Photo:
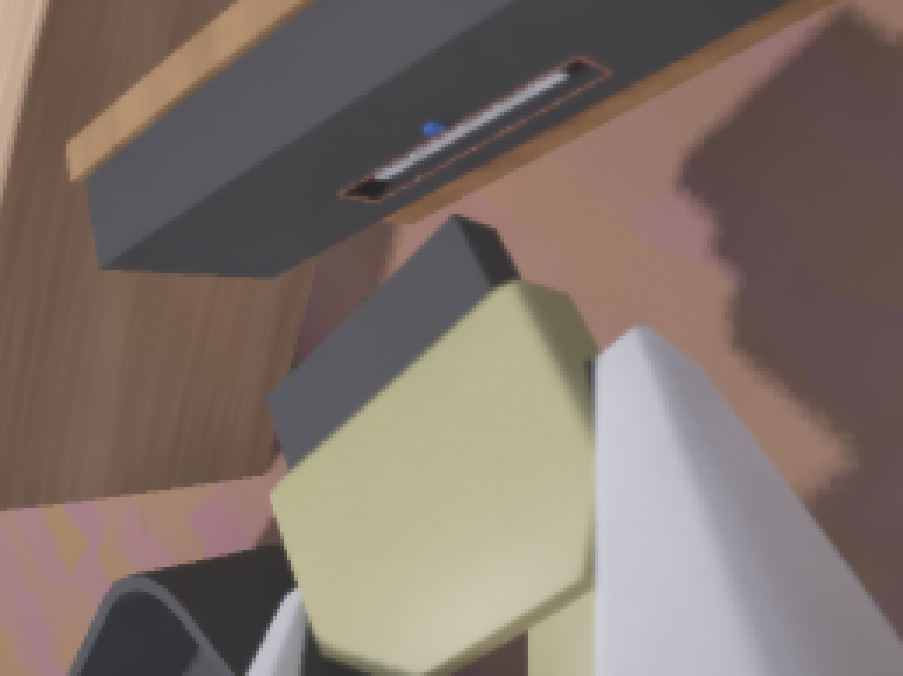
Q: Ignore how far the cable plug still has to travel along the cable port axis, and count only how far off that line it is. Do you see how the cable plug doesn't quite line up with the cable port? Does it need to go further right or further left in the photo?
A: It needs to go further right.

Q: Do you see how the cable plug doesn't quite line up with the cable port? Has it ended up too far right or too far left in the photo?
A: It's ended up too far left.

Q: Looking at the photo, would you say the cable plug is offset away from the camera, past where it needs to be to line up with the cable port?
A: Yes

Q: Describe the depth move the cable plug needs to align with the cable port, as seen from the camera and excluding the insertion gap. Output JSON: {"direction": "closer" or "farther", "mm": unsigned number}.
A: {"direction": "closer", "mm": 2}

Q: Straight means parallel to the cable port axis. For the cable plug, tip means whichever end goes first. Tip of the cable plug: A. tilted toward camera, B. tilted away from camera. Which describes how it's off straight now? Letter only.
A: B

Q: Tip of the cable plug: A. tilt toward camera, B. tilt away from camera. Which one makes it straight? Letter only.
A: A

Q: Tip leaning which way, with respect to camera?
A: Away from the camera.

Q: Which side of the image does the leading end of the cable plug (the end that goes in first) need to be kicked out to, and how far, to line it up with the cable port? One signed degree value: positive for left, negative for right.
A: -7°

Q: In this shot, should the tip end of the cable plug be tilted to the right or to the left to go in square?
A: It should be tilted to the right.
